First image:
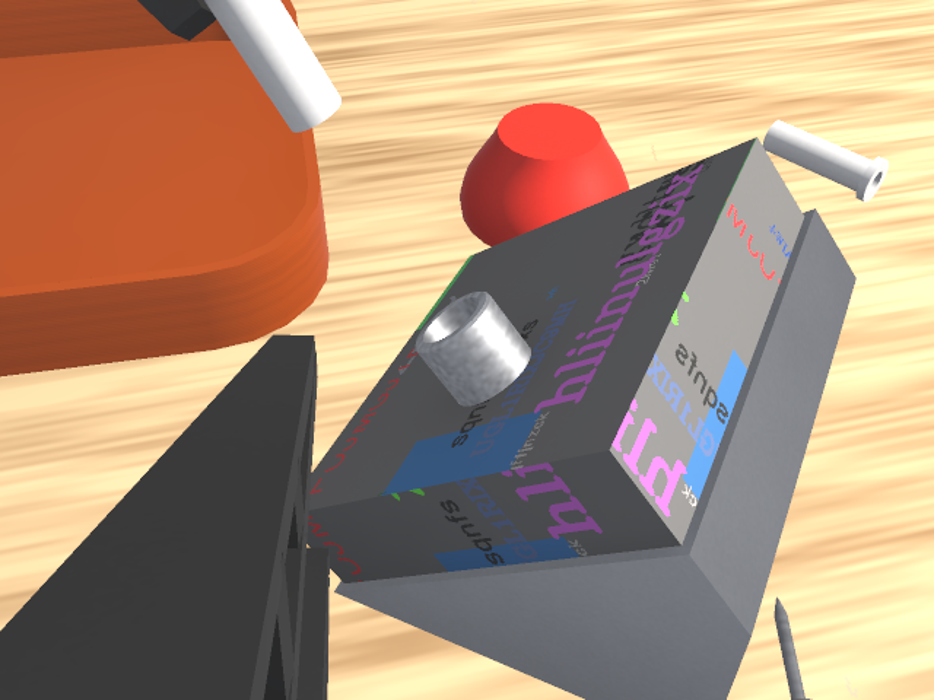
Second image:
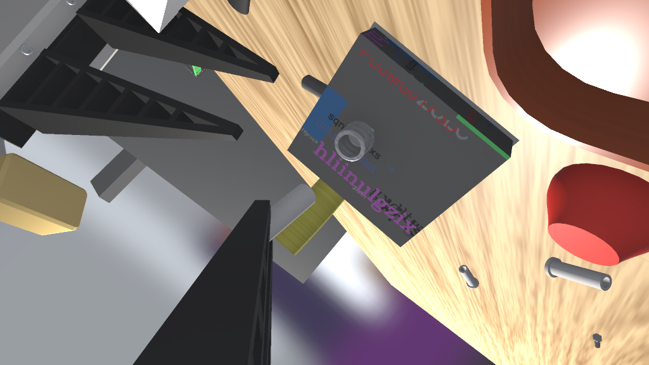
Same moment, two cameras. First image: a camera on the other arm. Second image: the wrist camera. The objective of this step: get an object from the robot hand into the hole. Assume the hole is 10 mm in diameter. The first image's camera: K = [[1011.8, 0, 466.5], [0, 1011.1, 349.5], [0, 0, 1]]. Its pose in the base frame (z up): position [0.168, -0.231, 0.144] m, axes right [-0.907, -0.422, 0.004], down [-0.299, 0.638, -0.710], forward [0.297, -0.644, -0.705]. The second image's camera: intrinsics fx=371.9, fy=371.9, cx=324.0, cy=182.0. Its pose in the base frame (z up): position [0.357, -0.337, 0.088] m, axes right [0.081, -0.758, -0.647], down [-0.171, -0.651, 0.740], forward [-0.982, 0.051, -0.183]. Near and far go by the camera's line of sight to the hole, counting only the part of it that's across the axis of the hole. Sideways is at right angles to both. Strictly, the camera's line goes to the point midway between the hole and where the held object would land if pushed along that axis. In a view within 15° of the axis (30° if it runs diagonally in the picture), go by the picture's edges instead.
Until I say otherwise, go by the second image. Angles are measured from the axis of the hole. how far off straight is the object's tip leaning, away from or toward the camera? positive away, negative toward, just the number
-13.4°

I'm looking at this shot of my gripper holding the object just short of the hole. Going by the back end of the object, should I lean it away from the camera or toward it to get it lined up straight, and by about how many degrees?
Toward the camera, 13.4°

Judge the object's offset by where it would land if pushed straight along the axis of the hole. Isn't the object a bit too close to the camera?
No

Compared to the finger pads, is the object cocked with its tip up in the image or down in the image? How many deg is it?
up, 7.9°
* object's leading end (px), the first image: (316, 114)
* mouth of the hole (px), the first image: (450, 319)
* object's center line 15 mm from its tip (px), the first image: (251, 14)
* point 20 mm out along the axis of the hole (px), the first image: (365, 212)
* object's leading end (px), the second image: (306, 193)
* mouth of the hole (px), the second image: (349, 146)
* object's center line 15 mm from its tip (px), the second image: (275, 219)
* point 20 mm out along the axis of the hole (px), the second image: (327, 167)
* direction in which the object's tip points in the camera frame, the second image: [0.61, -0.51, 0.60]
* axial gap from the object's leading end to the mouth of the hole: 0.0345 m
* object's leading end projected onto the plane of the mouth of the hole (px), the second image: (347, 152)
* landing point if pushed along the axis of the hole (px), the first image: (467, 310)

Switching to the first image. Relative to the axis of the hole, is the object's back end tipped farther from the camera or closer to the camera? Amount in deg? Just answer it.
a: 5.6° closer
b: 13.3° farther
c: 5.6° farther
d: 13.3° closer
d

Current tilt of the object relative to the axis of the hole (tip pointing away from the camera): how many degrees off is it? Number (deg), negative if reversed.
13.3
